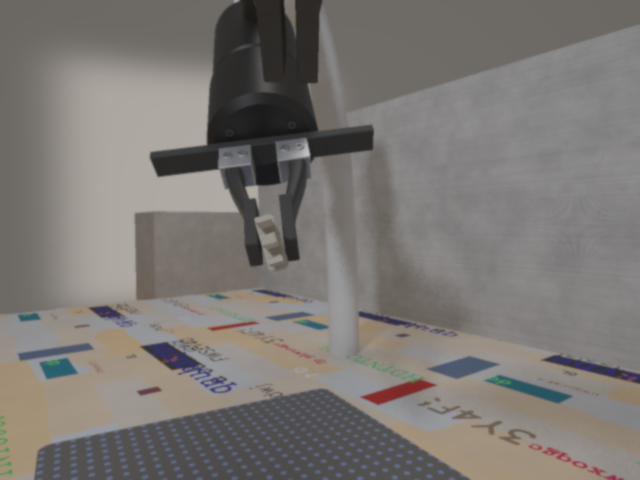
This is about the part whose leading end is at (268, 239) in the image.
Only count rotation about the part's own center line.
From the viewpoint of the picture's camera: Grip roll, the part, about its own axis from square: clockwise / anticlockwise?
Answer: Anticlockwise
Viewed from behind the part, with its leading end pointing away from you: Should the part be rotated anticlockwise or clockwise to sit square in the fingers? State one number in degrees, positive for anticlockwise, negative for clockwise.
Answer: 9
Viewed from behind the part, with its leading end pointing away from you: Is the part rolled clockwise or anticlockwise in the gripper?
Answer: Clockwise
